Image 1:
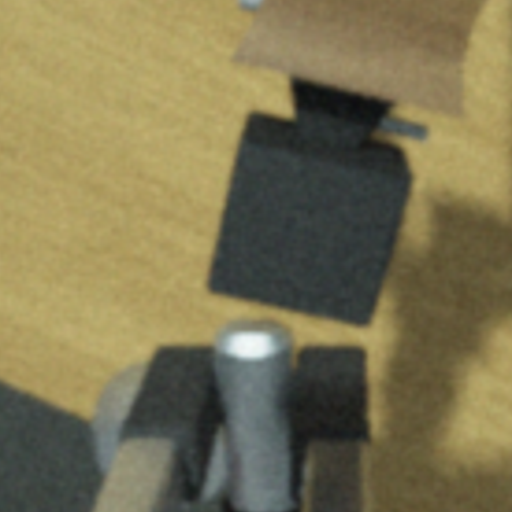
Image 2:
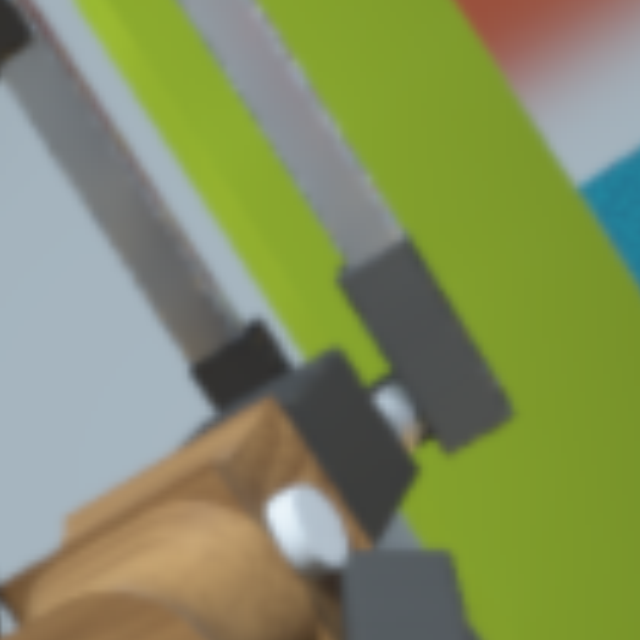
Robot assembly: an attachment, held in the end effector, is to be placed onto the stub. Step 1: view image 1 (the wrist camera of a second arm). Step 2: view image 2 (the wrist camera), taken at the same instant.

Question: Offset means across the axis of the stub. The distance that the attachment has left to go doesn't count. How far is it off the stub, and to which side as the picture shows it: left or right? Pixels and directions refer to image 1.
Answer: 6 mm to the right
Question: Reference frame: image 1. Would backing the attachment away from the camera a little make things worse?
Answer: No
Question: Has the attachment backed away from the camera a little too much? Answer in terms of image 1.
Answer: No
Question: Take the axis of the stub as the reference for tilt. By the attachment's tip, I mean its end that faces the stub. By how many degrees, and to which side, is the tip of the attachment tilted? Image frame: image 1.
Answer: 15° to the left
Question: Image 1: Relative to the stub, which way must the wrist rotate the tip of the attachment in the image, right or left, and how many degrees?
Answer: Right, 15 degrees
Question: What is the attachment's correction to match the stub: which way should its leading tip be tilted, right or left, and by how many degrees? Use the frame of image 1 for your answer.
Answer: Right, 15 degrees
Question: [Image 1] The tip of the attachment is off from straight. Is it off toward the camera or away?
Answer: toward
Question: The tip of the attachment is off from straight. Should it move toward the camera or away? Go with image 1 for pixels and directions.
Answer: away
